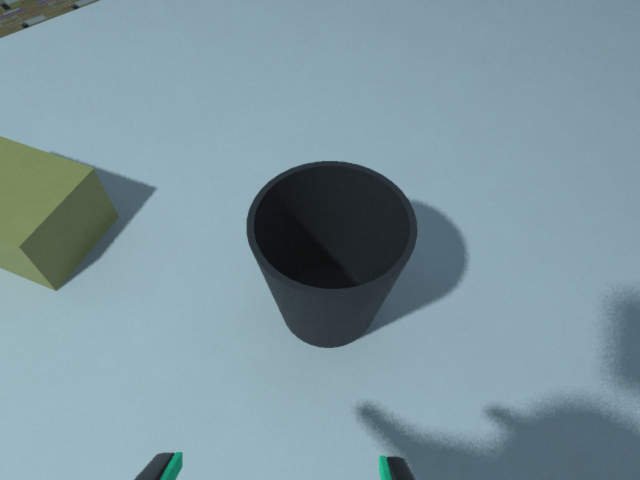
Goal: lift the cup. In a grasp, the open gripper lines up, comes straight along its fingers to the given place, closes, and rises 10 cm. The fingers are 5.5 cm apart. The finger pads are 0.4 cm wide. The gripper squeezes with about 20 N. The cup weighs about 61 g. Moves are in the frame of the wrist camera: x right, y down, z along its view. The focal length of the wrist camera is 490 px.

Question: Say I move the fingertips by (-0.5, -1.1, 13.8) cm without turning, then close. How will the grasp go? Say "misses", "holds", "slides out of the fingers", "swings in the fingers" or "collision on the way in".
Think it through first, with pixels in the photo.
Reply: Open fingertips: (243, 330) and (340, 332)
Their height above the table: 0.9 cm
Way in: a finger hits the cup at (342, 335).
Answer: collision on the way in
